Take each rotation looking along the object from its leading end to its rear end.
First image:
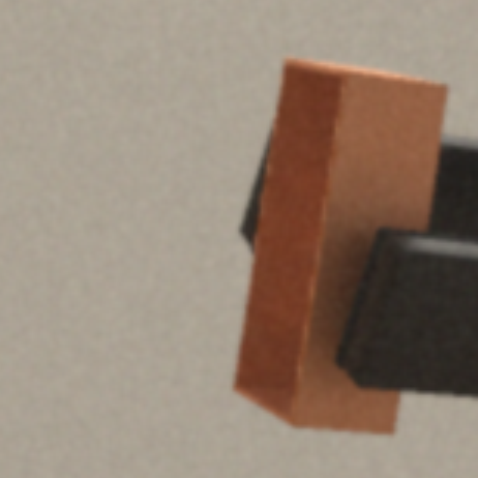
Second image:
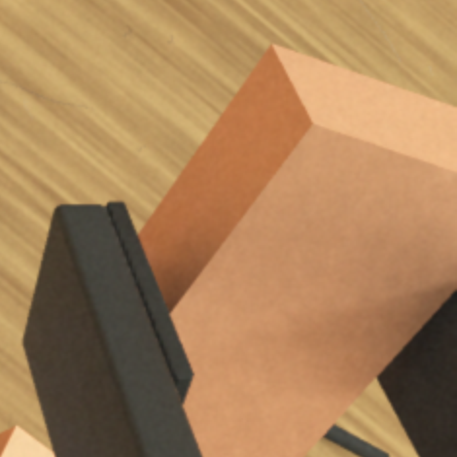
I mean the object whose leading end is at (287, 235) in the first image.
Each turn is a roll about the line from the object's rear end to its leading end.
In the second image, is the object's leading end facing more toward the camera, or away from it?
Away

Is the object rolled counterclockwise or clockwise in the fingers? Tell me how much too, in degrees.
18 degrees counterclockwise
